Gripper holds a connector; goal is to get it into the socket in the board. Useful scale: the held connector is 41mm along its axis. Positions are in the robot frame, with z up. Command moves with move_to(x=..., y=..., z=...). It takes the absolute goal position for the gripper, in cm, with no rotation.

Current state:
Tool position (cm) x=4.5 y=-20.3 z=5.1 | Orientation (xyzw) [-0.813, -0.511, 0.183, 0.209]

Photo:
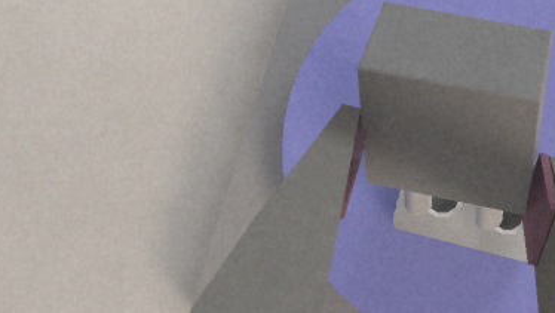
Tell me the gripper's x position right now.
4.5 cm
